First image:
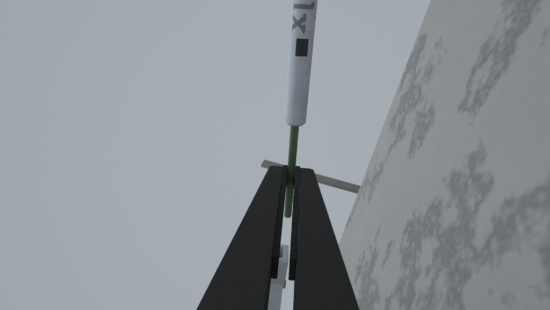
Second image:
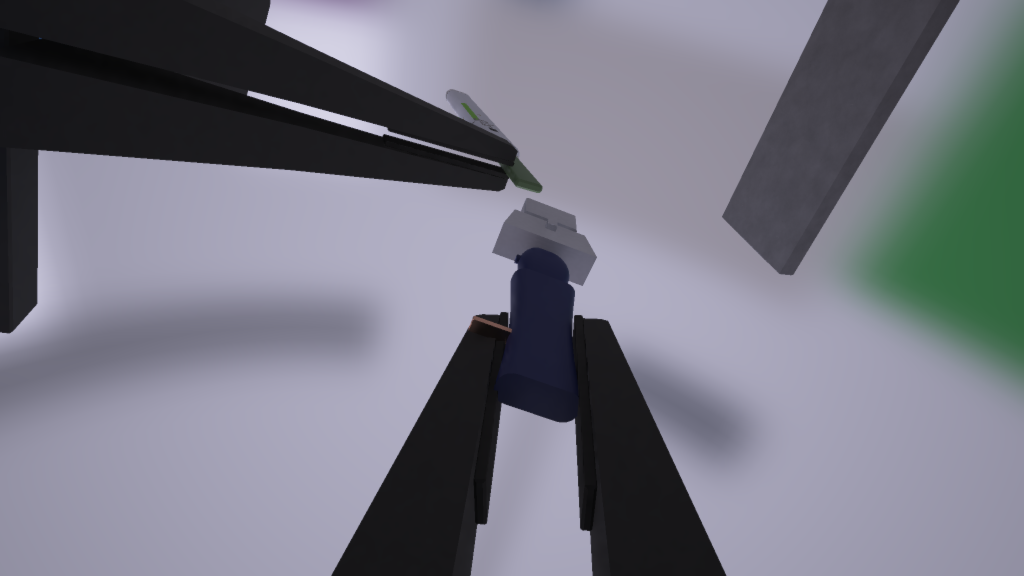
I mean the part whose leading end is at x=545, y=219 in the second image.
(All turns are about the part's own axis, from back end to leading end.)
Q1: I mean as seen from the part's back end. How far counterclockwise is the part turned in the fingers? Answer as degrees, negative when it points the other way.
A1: -20.0
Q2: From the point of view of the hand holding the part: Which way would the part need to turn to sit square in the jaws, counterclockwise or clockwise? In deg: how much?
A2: 20.0° counterclockwise
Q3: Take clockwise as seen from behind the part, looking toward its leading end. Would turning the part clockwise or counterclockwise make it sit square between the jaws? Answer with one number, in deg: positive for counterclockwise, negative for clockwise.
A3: +20.0
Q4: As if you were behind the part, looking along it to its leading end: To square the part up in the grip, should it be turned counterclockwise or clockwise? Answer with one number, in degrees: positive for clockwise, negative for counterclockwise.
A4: -20.0
